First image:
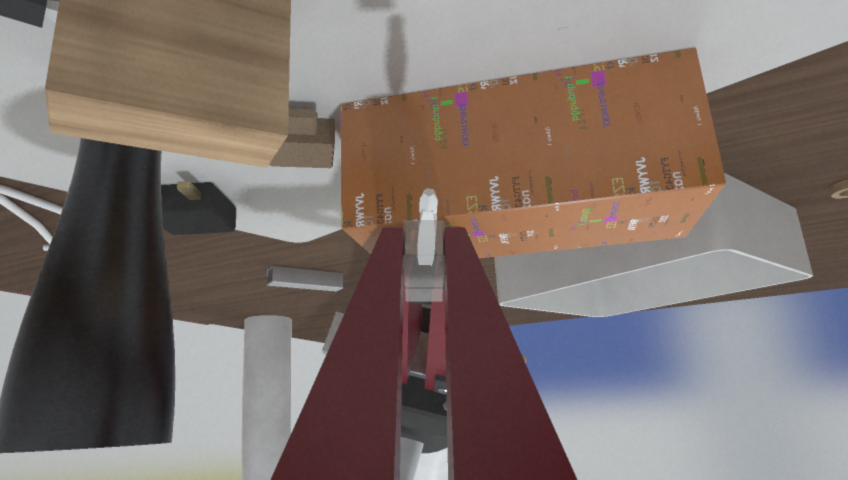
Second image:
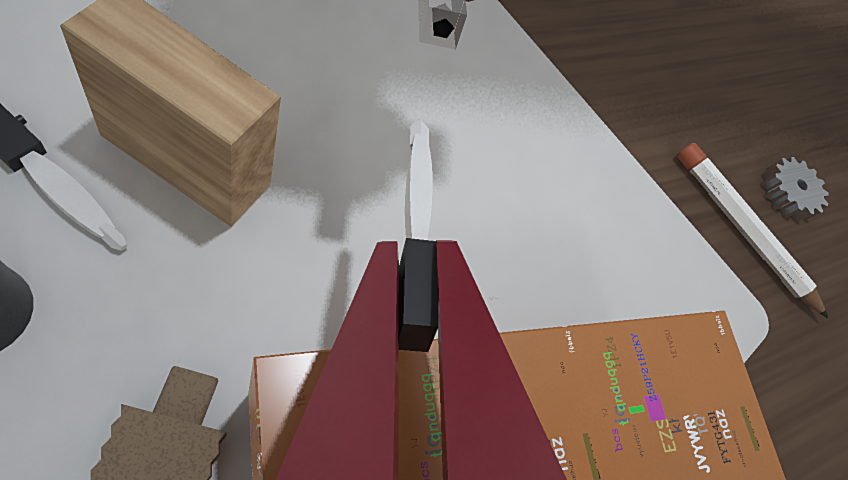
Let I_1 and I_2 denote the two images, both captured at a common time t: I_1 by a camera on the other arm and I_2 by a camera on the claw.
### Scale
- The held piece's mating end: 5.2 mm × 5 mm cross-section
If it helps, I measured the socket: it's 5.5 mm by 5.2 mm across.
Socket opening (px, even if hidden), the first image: (423, 284)
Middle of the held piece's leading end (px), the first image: (429, 192)
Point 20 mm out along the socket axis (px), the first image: (423, 315)
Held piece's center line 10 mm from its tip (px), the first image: (428, 210)
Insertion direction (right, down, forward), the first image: [0.00, -0.52, -0.86]
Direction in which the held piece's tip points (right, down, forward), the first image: [0.02, -0.50, -0.87]
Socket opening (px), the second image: (442, 28)
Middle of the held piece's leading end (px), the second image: (419, 124)
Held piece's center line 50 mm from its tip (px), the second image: (417, 270)
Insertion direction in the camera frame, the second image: [-0.02, -0.79, 0.62]
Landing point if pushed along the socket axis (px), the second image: (419, 123)
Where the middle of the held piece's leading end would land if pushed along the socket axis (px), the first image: (429, 191)
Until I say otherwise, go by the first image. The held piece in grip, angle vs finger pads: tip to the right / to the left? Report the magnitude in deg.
Right, 1 degree
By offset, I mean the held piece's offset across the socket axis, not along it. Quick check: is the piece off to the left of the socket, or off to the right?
It's off to the right.
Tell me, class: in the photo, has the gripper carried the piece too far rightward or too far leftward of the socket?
It has carried it too far rightward.
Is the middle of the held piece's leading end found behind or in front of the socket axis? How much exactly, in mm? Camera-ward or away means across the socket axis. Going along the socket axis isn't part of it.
Behind, 30.1 mm
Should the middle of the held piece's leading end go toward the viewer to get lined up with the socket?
Yes
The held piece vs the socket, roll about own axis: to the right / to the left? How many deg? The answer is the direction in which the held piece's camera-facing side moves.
Left, 4 degrees
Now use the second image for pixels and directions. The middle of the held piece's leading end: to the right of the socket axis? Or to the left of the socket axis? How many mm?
Left, 7.2 mm
